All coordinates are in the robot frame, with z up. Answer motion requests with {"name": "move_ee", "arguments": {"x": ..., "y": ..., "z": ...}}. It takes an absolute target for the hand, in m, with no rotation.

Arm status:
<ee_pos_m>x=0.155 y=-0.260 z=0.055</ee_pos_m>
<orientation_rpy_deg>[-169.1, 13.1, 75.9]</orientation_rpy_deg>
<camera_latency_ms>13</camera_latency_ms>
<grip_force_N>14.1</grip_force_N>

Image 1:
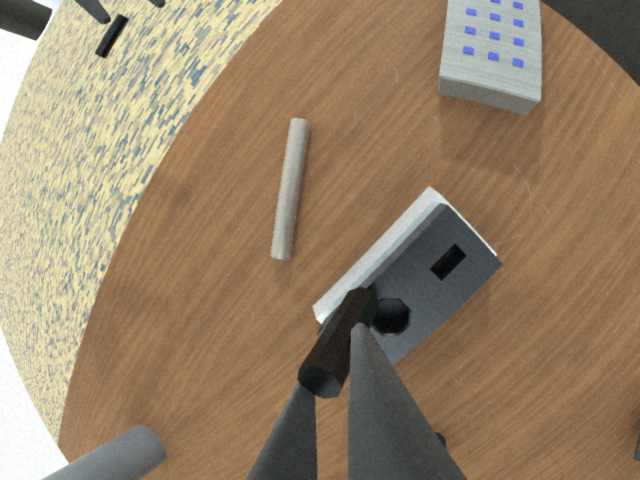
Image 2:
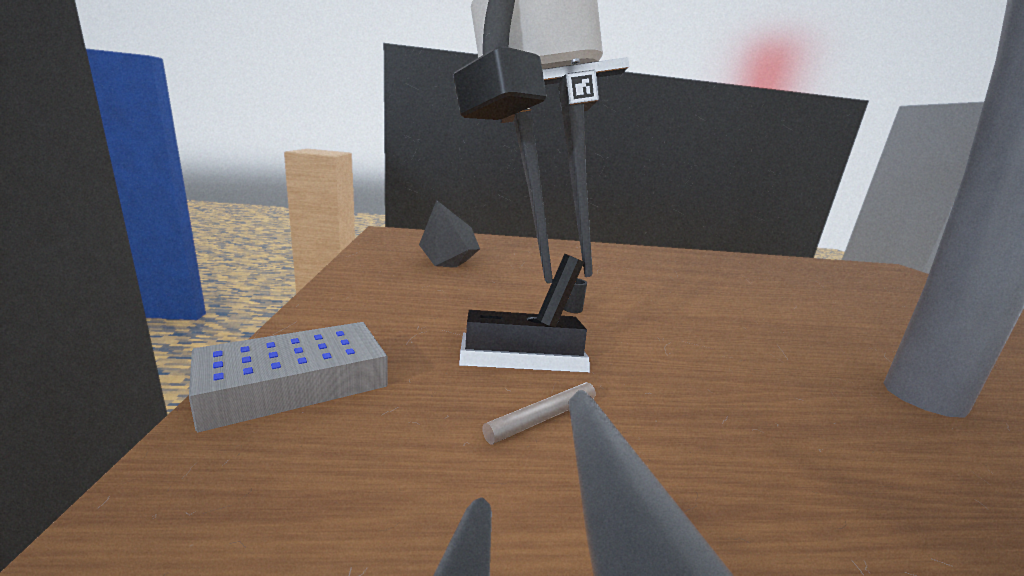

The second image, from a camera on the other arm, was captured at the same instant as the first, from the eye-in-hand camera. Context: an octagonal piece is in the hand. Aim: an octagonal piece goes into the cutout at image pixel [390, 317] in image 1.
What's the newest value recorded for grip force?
14.1 N
